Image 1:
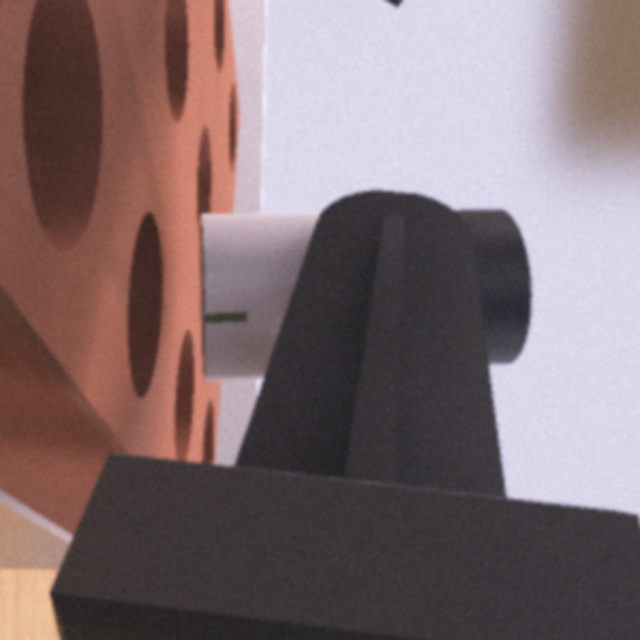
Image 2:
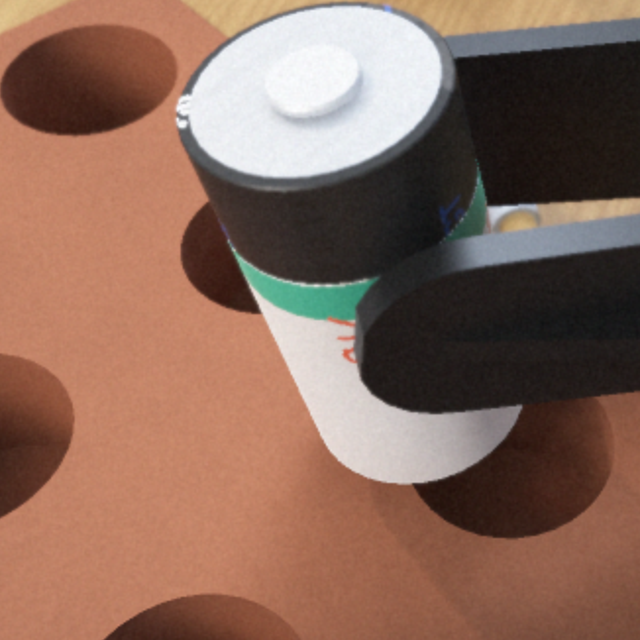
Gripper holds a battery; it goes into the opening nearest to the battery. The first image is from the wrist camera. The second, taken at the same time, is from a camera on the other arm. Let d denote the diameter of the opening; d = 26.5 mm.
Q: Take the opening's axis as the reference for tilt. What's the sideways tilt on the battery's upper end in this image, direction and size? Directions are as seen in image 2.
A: Left, 8°
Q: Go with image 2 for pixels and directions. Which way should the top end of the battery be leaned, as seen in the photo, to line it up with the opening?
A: Right
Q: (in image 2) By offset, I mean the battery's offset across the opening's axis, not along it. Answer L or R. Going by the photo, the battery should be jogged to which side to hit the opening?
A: R
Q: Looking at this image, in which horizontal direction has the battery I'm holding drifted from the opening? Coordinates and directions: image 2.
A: To the left.
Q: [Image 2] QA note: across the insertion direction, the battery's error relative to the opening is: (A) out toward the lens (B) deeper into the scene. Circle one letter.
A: B
